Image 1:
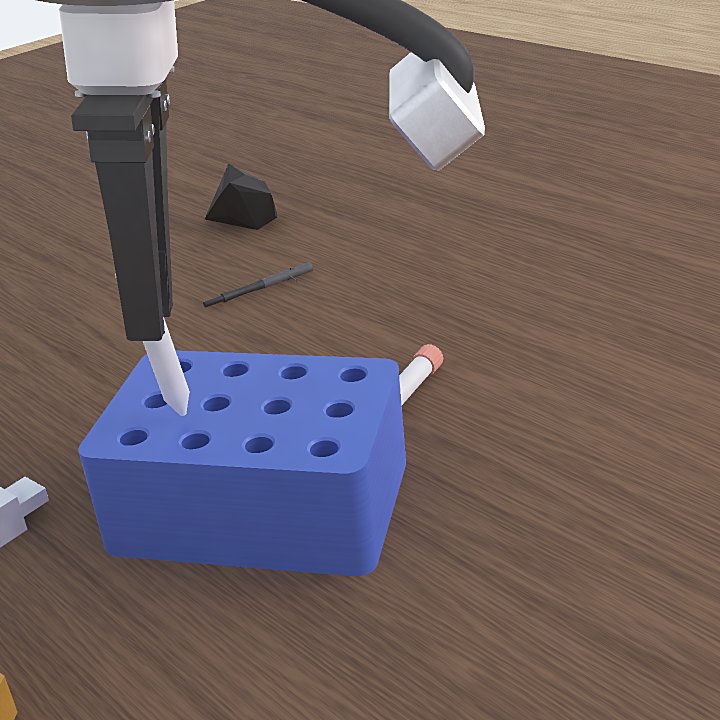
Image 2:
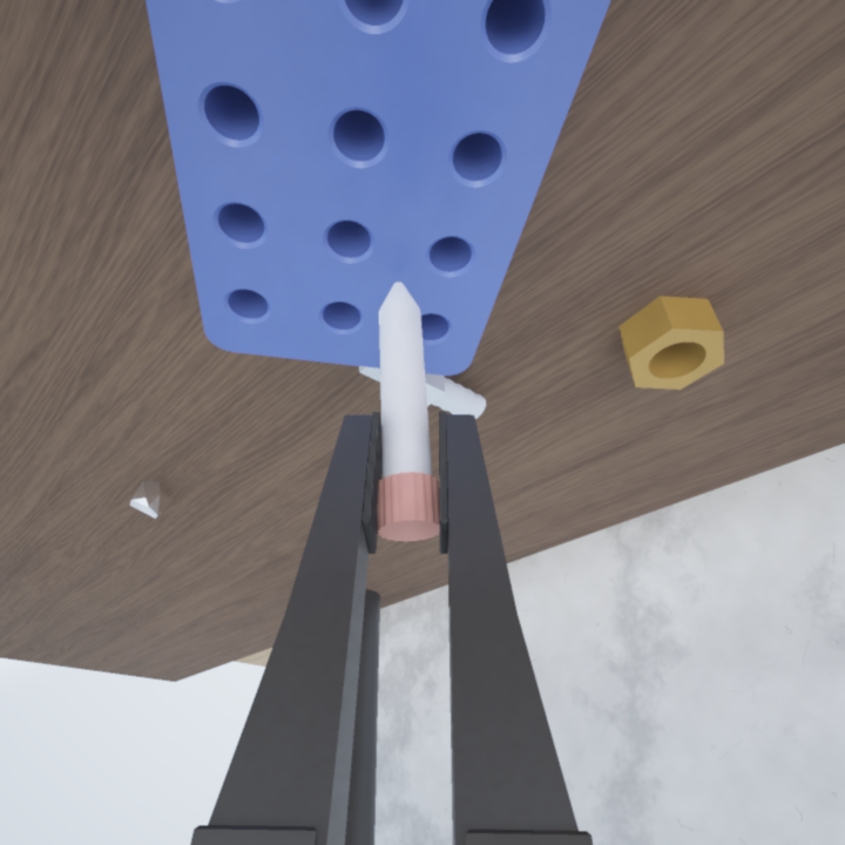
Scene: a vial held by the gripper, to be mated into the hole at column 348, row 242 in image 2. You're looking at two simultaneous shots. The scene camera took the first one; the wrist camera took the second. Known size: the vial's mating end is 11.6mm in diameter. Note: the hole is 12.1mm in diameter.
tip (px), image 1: [183, 414]
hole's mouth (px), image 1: [216, 402]
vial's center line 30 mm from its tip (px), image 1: [163, 358]
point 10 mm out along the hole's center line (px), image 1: [212, 383]
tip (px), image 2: [398, 285]
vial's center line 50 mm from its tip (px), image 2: [405, 437]
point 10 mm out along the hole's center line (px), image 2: [346, 265]
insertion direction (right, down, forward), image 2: [-0.02, -0.81, 0.59]
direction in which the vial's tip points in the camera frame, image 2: [-0.06, -0.87, 0.50]
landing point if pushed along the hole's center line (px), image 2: [398, 277]
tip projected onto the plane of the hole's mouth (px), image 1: [184, 420]

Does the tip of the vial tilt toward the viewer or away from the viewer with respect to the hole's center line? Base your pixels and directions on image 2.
toward

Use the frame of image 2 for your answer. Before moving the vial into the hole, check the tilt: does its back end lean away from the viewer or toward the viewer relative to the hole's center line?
away

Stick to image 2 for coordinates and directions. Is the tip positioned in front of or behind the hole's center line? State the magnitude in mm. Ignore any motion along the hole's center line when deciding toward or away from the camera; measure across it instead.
behind, 10.8 mm

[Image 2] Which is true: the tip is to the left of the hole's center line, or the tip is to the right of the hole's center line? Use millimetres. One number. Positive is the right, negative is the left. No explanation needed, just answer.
14.6

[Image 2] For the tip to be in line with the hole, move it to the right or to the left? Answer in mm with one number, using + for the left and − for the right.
14.6

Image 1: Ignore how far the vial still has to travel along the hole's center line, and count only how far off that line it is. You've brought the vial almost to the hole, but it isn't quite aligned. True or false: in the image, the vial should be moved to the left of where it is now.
False

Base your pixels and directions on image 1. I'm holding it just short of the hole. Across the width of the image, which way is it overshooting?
To the left.
